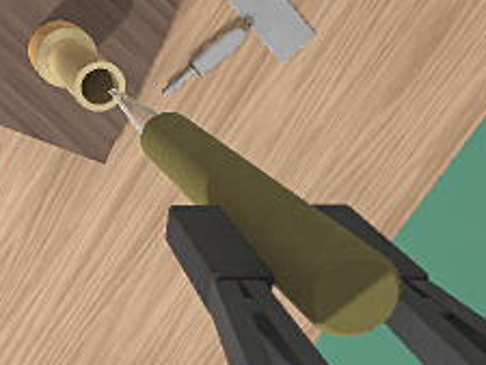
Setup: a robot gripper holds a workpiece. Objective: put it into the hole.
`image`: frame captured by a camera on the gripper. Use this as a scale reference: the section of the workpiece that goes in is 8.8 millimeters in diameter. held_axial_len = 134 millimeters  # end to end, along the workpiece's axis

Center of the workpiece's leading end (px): [112, 91]
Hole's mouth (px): [99, 86]
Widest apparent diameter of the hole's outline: 38 px
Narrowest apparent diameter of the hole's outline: 36 px
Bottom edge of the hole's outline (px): [98, 104]
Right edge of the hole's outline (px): [118, 86]
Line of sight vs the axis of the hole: 17°
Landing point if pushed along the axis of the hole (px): [104, 85]
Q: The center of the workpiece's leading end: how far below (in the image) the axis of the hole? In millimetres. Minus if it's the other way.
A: -1
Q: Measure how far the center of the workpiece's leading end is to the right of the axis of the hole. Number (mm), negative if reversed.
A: +2
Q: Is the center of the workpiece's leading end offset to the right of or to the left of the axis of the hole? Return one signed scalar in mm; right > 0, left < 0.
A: +2
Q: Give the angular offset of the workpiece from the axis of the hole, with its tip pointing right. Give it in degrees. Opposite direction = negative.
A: 0
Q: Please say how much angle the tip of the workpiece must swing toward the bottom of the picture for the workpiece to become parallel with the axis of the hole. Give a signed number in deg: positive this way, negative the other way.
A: 0
